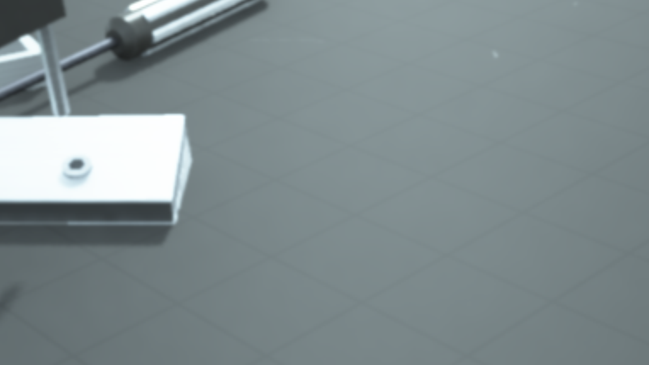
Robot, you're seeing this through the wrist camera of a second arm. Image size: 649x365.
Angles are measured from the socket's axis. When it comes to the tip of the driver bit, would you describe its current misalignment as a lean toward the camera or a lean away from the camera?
Toward
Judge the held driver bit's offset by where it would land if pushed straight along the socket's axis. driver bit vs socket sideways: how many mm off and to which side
1 mm, left
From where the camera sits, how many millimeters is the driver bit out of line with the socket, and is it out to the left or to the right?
1 mm, to the left
